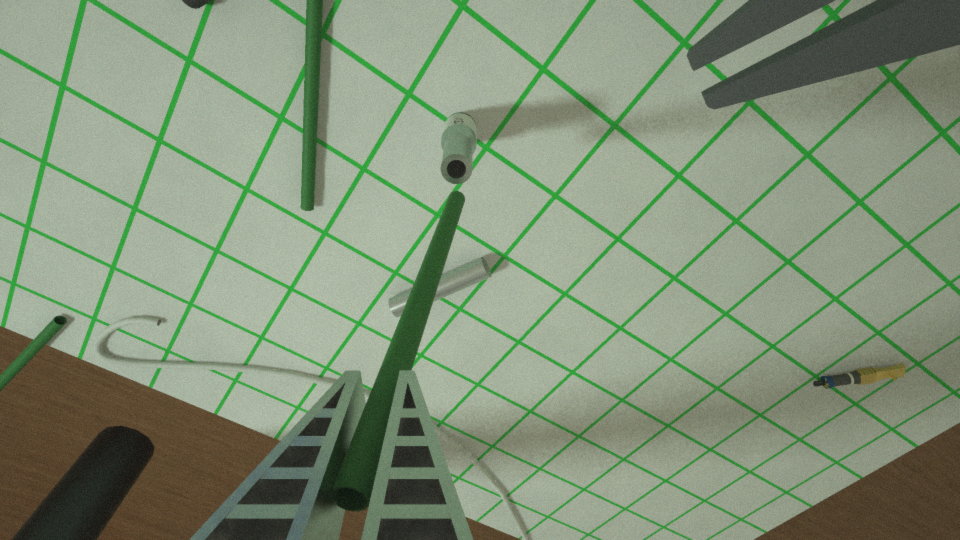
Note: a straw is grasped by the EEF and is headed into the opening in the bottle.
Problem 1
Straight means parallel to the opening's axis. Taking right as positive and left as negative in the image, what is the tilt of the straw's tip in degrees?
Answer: 6°
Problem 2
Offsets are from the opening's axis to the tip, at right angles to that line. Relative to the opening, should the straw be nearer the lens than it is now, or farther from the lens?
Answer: Nearer
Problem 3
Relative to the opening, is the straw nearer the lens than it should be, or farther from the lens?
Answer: Farther
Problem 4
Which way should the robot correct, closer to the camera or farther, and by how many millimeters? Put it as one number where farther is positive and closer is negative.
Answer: -13.1 mm
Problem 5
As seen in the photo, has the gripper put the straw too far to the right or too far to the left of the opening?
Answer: It has put it too far to the right.
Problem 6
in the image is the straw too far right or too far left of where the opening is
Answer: too far right
